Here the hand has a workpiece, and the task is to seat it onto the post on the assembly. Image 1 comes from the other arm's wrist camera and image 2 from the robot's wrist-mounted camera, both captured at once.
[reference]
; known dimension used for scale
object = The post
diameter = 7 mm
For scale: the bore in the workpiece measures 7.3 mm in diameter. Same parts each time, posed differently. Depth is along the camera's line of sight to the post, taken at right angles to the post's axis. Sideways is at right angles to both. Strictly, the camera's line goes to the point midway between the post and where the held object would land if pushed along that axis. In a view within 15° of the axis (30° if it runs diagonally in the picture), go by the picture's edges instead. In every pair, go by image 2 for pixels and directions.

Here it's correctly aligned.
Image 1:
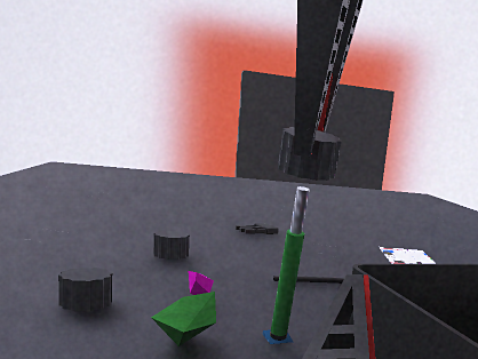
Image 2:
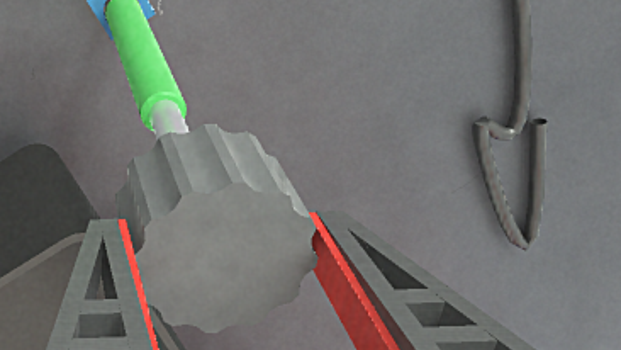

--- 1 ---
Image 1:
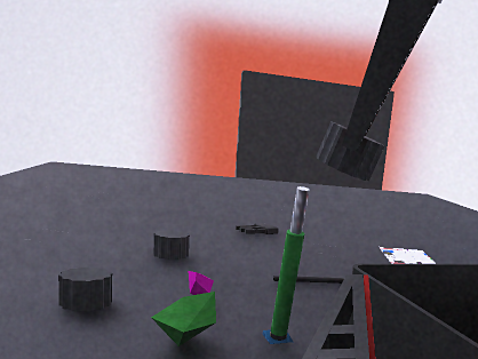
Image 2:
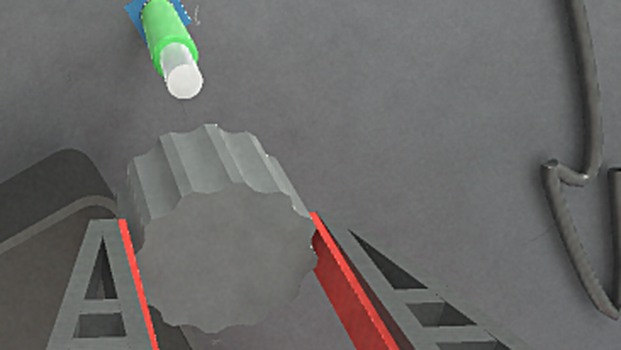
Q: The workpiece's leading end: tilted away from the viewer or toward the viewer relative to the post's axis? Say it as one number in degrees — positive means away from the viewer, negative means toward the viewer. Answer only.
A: -14
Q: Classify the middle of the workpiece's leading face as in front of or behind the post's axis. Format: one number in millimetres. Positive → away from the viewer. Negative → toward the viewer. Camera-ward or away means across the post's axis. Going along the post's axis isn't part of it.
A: +18.7
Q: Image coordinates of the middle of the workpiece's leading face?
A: (198, 197)

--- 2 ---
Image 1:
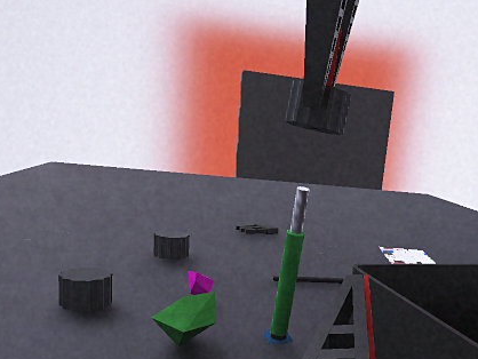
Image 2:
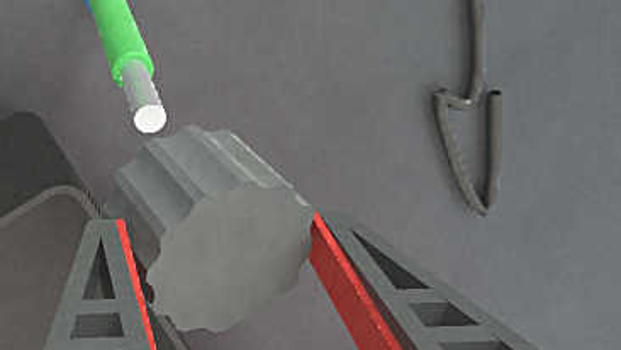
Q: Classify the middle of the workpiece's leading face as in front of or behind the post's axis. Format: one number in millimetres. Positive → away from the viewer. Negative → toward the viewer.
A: +0.1
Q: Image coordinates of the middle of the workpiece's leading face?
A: (179, 199)
